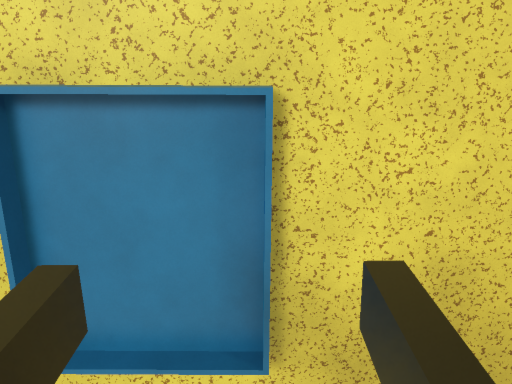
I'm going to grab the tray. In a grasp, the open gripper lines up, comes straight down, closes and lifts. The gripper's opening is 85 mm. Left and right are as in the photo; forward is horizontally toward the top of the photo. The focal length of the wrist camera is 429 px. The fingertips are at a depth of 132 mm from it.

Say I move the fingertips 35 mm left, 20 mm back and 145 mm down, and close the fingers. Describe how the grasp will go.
A finger hits the tray on the way in.

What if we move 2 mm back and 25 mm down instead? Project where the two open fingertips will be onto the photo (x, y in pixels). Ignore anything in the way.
(111, 264) and (344, 261)

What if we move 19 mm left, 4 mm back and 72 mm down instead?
(104, 226) and (284, 223)

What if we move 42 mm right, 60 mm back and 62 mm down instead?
(234, 341) and (410, 339)

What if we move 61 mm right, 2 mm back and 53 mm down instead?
(274, 237) and (474, 234)
